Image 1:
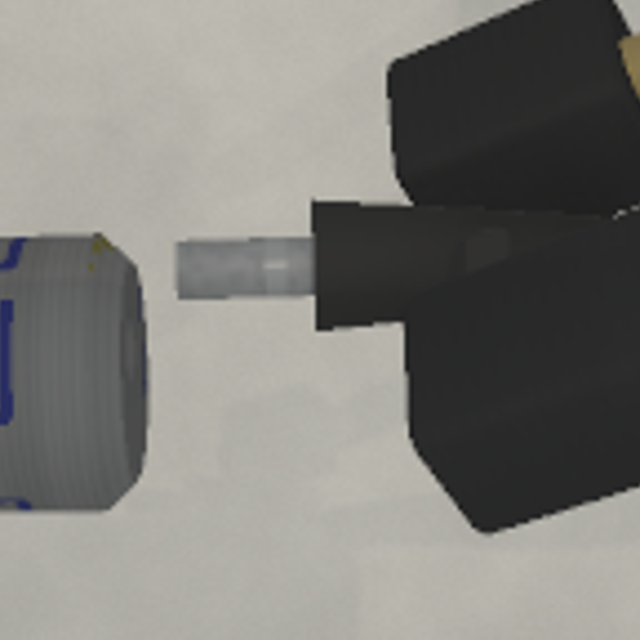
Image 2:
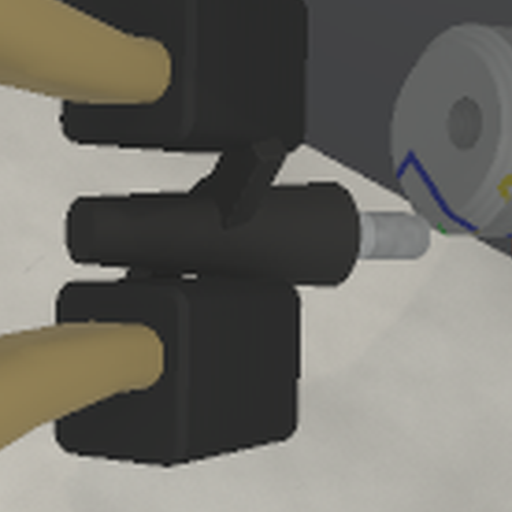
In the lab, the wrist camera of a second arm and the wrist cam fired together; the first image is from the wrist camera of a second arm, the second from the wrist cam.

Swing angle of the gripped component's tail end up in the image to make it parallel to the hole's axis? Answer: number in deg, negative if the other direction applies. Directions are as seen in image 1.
0
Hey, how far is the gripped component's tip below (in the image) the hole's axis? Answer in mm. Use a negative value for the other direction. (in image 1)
-4.2
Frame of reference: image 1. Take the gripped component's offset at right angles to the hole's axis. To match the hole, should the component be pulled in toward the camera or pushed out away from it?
Pulled in
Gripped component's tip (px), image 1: (177, 270)
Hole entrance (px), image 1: (130, 346)
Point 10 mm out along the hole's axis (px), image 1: (309, 341)
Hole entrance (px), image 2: (464, 123)
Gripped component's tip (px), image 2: (416, 235)
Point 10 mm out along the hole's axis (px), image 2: (358, 116)
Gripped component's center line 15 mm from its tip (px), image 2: (249, 233)
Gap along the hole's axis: 2.1 mm
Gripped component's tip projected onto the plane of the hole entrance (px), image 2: (437, 236)
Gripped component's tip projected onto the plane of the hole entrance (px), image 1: (143, 271)
